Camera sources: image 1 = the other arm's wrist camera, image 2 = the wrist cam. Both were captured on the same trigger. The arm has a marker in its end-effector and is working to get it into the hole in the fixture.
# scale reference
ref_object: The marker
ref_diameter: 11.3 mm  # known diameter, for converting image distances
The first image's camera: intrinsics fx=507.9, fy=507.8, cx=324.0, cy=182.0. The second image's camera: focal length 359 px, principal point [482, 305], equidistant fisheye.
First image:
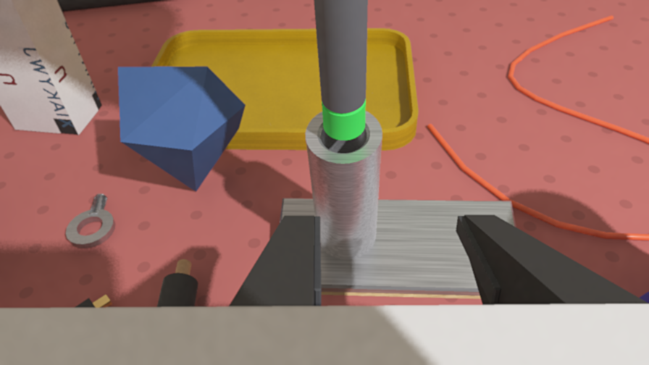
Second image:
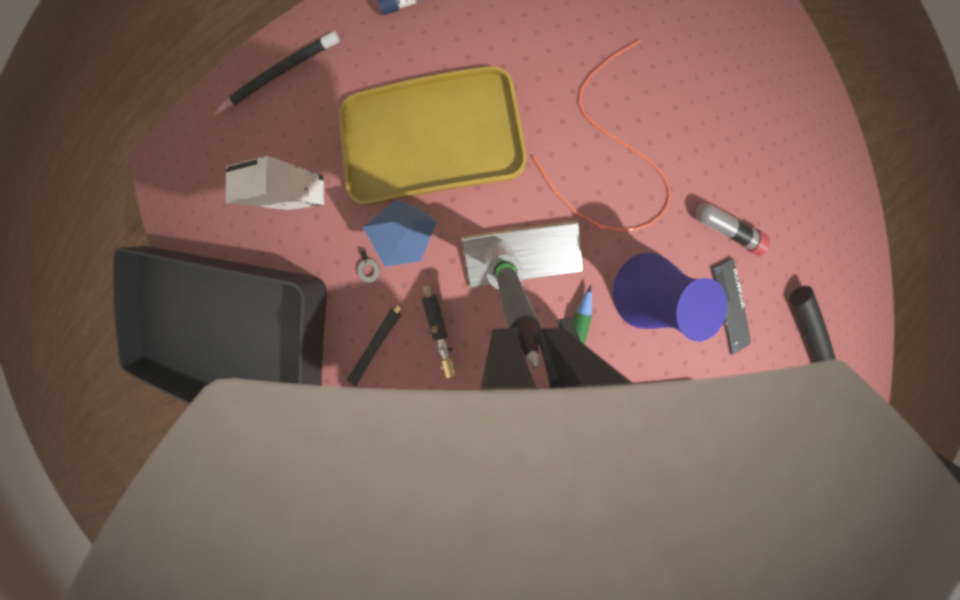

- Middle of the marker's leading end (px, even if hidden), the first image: [344, 126]
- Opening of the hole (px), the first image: [343, 133]
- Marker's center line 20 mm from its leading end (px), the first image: [342, 70]
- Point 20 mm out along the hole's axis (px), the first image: [342, 78]
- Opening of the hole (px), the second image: [505, 272]
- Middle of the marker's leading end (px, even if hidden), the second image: [505, 272]
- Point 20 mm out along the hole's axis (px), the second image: [508, 281]
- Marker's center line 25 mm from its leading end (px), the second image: [509, 284]
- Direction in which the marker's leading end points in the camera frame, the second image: [-0.02, -0.32, 0.95]
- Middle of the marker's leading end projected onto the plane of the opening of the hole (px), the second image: [505, 271]
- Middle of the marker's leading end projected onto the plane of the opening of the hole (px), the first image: [344, 132]

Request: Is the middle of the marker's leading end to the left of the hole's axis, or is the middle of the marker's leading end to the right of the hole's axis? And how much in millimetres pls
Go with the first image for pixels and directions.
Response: 0.2 mm right
